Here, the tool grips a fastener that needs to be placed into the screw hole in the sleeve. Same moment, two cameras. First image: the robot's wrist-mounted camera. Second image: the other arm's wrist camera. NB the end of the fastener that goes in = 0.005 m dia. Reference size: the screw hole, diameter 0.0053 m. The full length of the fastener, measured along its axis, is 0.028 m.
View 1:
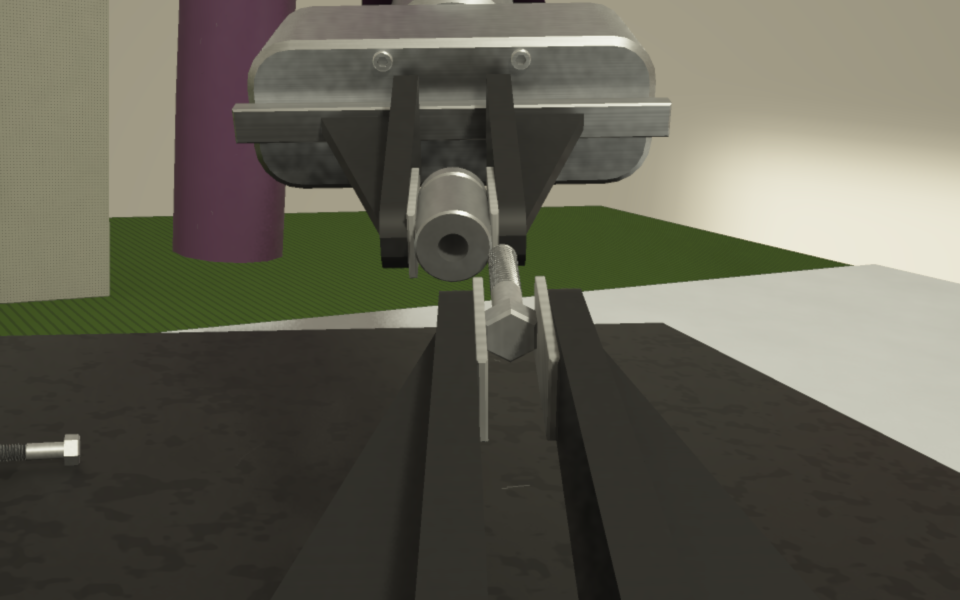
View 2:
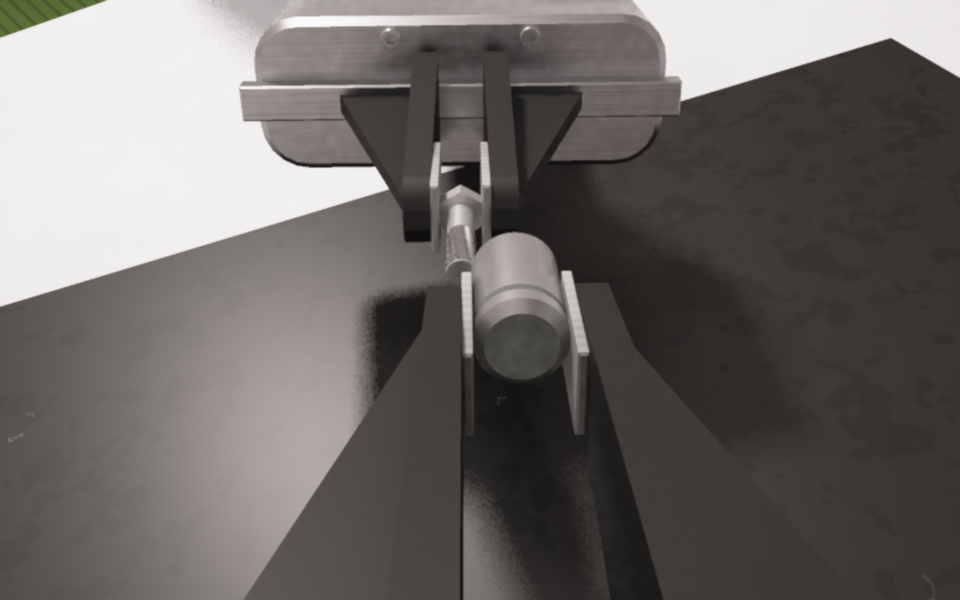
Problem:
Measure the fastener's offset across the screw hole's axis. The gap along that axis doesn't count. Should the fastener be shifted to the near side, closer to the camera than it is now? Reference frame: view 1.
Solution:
Yes
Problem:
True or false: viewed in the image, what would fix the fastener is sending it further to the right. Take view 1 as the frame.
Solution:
False
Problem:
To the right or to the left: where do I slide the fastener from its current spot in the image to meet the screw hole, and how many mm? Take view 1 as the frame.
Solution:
To the left, 8.4 mm
